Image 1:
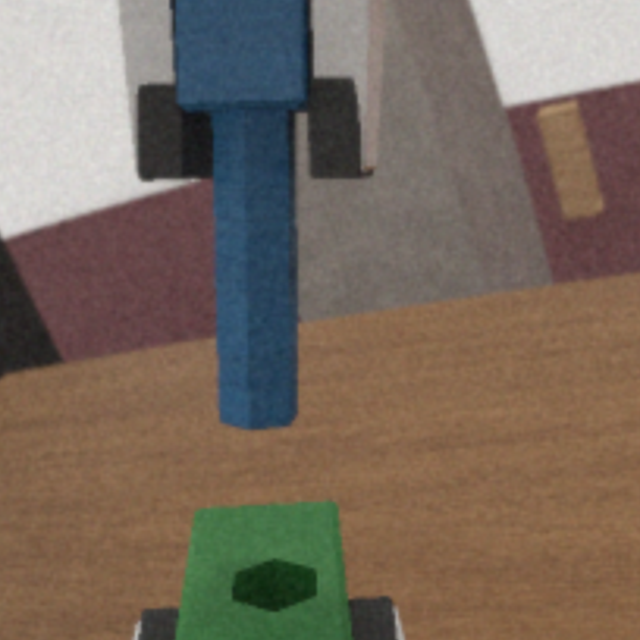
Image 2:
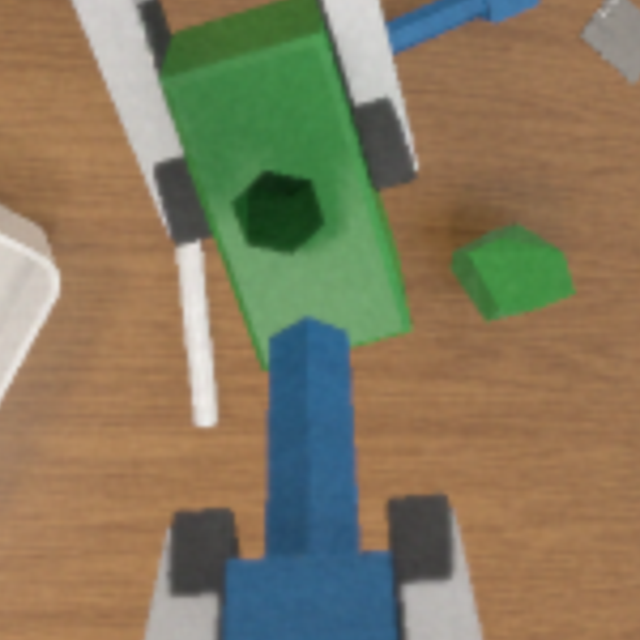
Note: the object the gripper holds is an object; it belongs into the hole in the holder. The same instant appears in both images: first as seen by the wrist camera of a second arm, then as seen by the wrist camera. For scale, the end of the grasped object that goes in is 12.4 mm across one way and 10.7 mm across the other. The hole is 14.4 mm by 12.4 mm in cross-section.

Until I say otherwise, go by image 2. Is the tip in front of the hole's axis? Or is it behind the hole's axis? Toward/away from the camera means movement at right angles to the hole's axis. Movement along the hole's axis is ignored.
behind
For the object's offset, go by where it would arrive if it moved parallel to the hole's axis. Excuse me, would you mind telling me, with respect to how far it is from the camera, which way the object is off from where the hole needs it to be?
Too far from the camera
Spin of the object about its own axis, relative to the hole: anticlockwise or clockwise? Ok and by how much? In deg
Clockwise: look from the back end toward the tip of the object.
clockwise, 12°
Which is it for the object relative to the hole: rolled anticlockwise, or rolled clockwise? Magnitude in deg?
clockwise, 12°
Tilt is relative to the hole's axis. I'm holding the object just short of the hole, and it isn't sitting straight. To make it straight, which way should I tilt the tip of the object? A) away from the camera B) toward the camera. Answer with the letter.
A
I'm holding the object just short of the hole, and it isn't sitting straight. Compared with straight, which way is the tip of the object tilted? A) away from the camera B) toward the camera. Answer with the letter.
B
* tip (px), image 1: (259, 420)
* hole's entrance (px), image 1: (274, 584)
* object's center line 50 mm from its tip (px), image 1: (254, 78)
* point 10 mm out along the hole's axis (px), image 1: (270, 526)
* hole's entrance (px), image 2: (278, 213)
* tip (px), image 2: (310, 350)
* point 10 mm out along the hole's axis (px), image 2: (278, 240)
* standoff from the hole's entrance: 21.1 mm
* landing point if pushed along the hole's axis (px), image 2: (308, 283)
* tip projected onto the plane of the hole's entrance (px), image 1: (269, 541)
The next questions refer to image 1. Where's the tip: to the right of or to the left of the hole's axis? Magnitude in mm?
left, 0.3 mm
